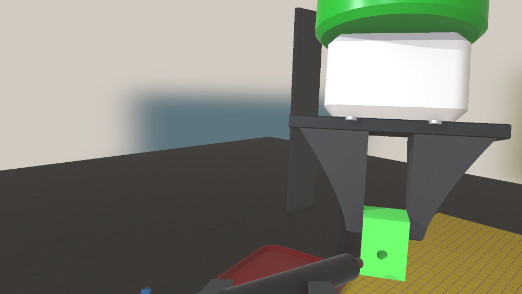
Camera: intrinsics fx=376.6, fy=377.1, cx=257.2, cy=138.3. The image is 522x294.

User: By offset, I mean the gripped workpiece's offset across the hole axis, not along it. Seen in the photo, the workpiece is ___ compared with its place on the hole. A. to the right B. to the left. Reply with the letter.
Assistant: B

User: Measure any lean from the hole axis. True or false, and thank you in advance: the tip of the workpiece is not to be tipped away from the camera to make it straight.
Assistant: True

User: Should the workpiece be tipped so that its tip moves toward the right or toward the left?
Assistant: Its tip should move toward the left.

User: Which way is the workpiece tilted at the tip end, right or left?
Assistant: Right
